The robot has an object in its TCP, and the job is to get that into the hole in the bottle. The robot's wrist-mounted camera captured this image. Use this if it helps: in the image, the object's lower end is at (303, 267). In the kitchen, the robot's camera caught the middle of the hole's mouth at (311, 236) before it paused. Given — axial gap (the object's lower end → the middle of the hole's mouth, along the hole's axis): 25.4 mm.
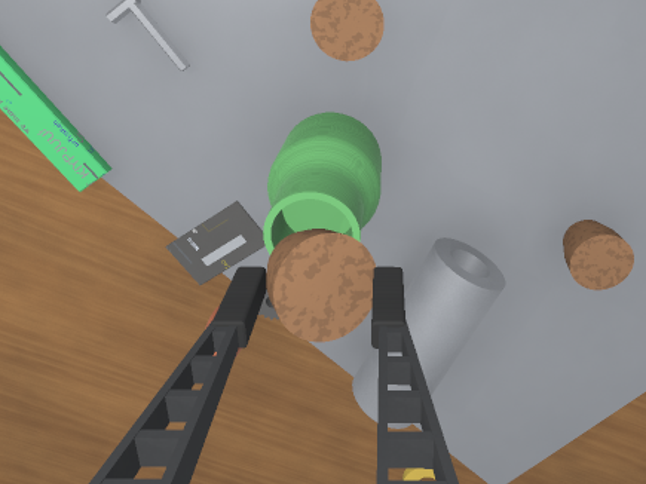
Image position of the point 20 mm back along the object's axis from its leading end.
(324, 284)
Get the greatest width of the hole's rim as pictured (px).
82 px
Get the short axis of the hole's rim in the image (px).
72 px
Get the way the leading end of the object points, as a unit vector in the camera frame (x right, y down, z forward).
[-0.42, -0.06, 0.91]
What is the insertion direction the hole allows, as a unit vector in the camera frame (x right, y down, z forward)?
[0.01, -0.34, 0.94]
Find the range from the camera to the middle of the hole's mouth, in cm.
20.0 cm
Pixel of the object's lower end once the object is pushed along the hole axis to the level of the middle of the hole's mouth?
(313, 229)
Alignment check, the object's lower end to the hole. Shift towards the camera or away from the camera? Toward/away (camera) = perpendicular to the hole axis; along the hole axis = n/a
away
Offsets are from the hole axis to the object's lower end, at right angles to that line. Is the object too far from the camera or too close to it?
Too close to the camera, by 2.9 mm.
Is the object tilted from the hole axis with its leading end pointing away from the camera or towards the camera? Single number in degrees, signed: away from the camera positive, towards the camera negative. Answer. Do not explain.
23
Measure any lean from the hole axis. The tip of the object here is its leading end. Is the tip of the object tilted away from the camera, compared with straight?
Yes
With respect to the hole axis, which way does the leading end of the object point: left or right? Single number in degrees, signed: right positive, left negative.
-20
